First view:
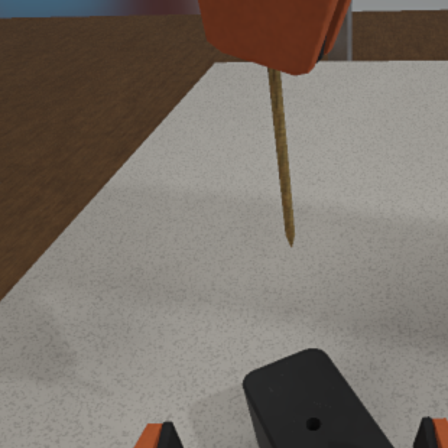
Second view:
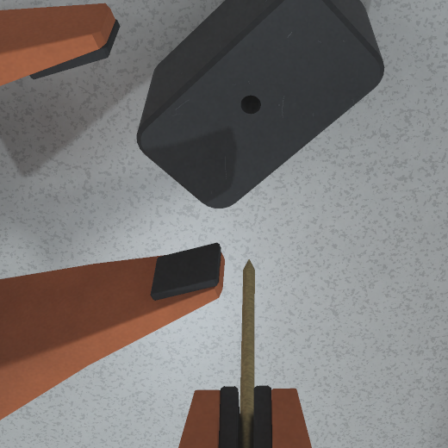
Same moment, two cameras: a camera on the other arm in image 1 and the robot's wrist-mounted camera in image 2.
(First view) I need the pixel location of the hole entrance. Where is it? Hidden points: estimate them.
(313, 424)

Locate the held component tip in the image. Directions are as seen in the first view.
(291, 247)

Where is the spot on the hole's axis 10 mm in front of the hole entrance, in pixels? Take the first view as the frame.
(311, 403)

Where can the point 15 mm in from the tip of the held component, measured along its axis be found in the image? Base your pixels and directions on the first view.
(284, 171)

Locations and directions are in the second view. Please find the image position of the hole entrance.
(250, 104)

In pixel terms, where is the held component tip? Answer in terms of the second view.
(249, 260)

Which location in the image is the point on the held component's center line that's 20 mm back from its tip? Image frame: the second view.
(247, 345)

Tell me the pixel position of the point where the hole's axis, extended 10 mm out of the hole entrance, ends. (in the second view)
(250, 125)

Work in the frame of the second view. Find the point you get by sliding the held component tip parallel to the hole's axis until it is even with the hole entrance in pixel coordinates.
(251, 99)

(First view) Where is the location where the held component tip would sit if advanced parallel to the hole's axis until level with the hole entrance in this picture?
(309, 422)

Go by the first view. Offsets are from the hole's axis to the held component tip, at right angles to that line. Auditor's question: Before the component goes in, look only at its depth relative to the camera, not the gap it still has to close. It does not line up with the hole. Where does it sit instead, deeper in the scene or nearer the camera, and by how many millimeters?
Deeper in the scene, 0.6 mm

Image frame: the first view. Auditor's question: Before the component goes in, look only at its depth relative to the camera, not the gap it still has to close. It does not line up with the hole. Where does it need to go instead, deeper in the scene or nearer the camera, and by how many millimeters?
Nearer the camera, 0.6 mm
